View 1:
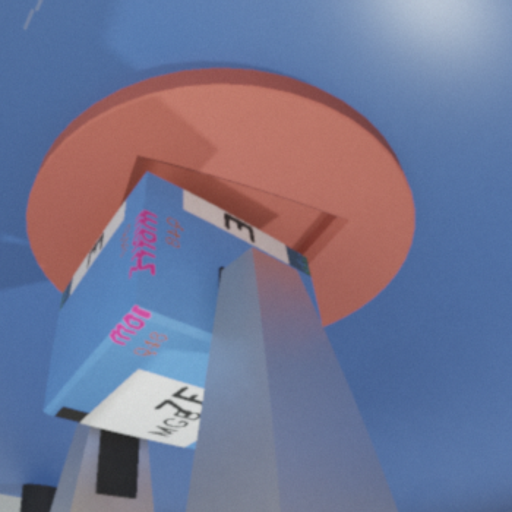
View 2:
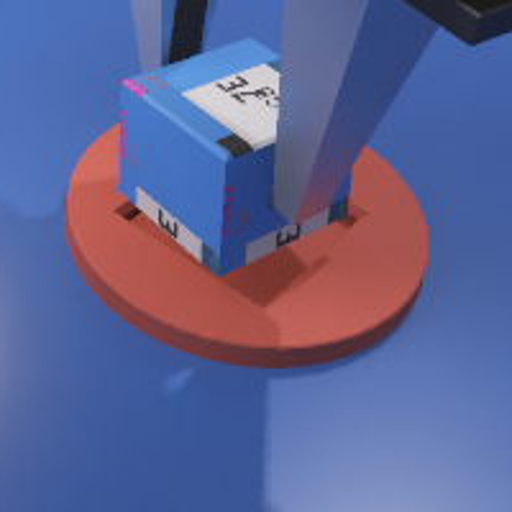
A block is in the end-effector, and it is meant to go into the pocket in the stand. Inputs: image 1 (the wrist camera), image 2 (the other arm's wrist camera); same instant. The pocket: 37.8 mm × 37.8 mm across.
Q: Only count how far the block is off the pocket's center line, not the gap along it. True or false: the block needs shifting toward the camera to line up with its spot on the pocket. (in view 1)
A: False

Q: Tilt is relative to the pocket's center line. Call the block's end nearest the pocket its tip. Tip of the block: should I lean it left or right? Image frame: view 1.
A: Right.

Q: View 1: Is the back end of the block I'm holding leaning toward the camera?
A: Yes.

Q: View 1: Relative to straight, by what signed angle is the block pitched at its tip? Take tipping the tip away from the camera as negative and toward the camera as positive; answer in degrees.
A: -5.9°

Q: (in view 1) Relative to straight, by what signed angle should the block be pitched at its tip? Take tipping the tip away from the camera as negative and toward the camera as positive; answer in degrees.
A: +5.9°

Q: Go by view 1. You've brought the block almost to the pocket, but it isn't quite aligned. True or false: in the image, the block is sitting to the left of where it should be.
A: True

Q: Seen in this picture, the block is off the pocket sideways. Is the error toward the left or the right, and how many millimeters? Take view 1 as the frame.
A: Toward the left, 6.0 mm

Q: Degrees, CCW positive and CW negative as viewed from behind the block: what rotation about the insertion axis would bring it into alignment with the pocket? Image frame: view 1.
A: 15.2°

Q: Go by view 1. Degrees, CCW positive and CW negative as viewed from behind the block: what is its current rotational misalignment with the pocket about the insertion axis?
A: -15.2°

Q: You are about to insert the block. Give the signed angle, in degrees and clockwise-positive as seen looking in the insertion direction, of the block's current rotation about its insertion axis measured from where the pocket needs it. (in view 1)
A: +15.2°
